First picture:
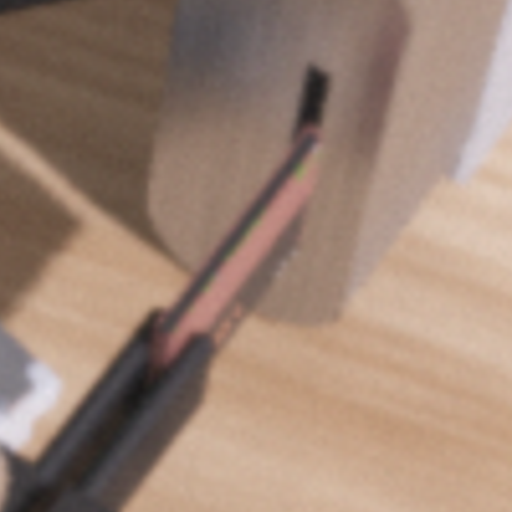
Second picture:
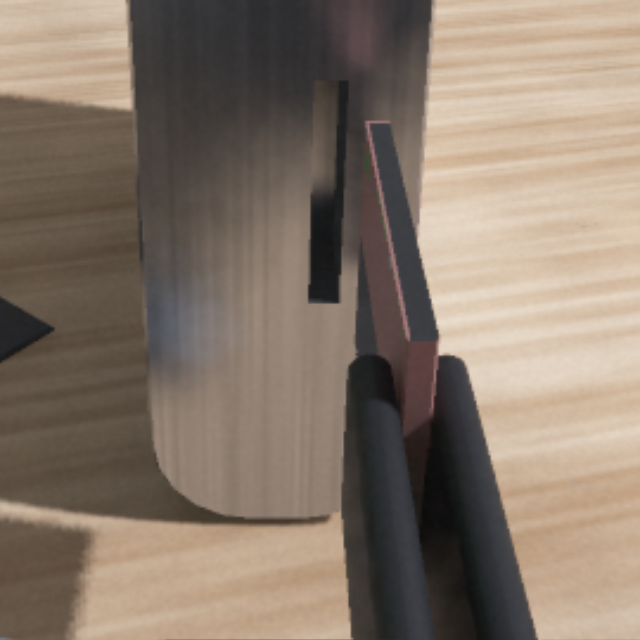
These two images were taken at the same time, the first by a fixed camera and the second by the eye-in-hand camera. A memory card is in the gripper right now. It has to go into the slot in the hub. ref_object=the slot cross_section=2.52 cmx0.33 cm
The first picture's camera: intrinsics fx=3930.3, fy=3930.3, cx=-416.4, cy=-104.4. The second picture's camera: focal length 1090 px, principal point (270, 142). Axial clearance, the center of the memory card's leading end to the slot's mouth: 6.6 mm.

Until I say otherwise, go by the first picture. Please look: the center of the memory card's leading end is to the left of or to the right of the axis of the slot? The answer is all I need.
Right
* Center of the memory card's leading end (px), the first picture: (304, 187)
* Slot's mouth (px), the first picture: (306, 129)
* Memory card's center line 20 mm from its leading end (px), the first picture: (211, 309)
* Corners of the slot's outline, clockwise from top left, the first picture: (307, 61), (332, 75), (306, 195), (282, 181)
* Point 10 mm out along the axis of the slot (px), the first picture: (260, 189)
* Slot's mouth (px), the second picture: (327, 197)
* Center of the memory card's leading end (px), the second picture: (370, 236)
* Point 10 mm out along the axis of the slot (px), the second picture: (332, 251)
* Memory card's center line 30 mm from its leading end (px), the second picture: (407, 463)
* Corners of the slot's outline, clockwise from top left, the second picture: (314, 80), (348, 80), (339, 303), (308, 303)
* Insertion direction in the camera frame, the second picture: [0.00, -0.44, 0.90]
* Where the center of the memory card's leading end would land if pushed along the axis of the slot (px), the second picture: (365, 201)
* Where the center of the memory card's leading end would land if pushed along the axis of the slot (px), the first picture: (334, 147)
